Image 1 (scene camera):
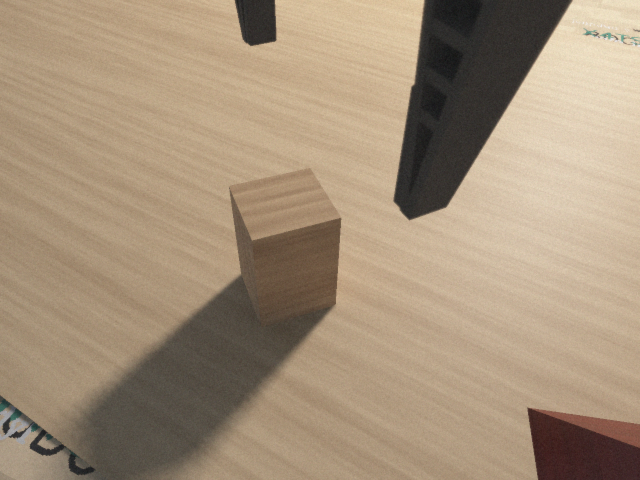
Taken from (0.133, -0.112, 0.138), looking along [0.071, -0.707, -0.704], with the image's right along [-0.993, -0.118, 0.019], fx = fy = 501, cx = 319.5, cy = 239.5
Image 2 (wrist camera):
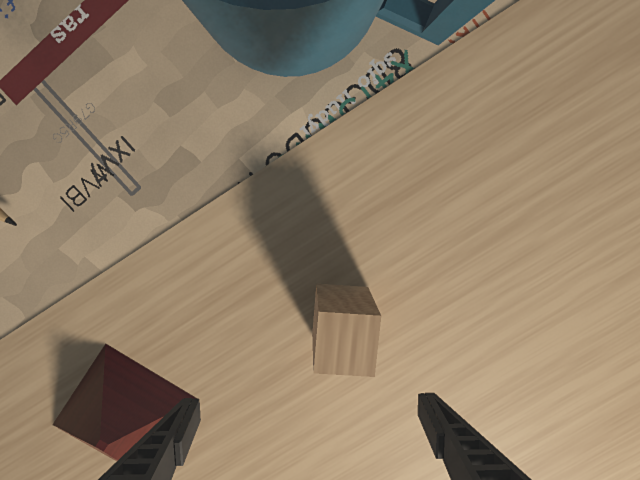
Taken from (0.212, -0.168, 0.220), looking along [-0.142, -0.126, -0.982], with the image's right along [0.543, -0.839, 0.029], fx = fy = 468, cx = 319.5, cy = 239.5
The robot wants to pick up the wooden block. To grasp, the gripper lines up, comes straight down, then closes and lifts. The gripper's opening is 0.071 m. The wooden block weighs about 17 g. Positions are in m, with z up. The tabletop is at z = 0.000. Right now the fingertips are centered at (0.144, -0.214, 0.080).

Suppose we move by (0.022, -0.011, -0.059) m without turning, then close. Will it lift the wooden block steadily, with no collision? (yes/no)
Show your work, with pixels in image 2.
Open fingertips: (275, 311) and (434, 308)
Their height above the table: 0.021 m
Way in: clear.
The fingers overlap it by 0.020 m from their tips.
Width at the pads: 0.025 m
Once gripped, the pads press on it about 5° from head-on.
Weight: about 17 g
Center of mass: (343, 326), 0.008 m horizontally from the middle of where it's gripped
The pads can hold that.
Answer: yes

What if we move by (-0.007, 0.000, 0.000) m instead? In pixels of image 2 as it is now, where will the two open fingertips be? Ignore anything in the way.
(189, 425) and (404, 419)

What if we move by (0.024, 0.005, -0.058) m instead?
(247, 289) and (408, 286)
